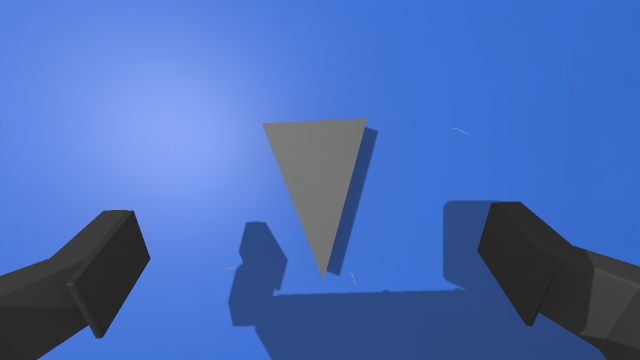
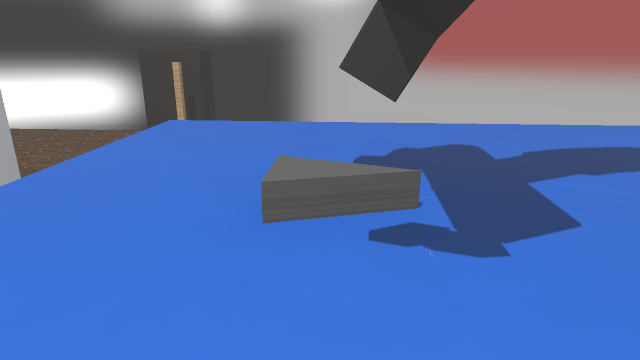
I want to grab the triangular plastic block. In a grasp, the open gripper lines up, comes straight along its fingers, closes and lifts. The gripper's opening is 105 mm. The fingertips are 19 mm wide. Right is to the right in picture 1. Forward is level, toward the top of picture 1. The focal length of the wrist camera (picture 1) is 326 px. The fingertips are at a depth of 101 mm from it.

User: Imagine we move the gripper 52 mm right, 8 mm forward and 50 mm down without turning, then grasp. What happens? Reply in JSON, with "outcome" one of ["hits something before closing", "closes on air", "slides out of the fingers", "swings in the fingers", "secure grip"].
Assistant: {"outcome": "hits something before closing"}

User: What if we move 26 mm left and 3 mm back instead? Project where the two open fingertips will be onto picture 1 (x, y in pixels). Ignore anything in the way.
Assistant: [57, 245] and [400, 237]

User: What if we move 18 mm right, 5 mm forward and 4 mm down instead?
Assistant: [205, 217] and [531, 210]

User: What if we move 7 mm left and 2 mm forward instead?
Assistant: [121, 229] and [461, 221]
